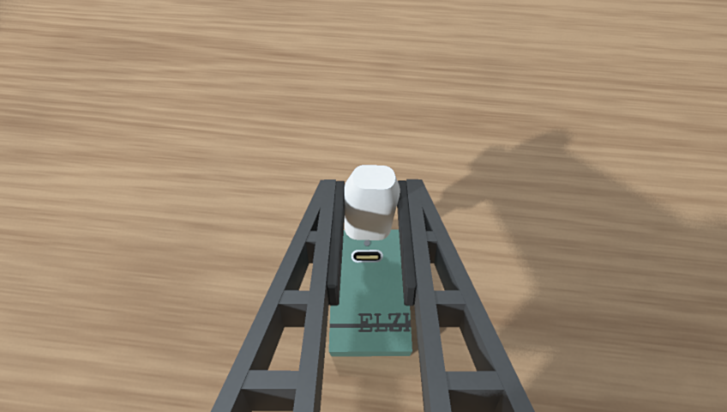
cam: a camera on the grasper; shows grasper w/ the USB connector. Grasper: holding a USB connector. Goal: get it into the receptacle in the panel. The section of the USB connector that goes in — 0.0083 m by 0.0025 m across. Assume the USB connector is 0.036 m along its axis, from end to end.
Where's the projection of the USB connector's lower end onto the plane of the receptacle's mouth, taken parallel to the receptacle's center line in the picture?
(366, 246)

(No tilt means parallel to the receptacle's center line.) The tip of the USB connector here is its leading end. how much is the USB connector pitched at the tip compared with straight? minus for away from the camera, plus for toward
-2°

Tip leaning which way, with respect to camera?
Away from the camera.

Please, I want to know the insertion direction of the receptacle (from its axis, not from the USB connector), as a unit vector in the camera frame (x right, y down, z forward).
[0.02, 0.47, 0.88]

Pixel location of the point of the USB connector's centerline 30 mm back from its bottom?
(372, 188)

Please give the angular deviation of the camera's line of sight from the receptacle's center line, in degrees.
22 degrees

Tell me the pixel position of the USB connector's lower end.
(366, 236)

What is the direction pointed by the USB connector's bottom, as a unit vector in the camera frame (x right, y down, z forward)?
[-0.04, 0.44, 0.90]

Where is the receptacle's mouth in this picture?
(367, 256)

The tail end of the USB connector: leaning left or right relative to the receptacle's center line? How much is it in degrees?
right, 3 degrees

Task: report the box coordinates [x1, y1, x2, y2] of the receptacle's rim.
[353, 251, 381, 260]

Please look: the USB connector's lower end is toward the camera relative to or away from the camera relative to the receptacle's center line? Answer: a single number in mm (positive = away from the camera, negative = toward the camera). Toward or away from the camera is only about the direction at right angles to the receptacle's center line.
3.3

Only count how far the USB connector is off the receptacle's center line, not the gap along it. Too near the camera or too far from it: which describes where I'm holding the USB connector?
Too far from it.
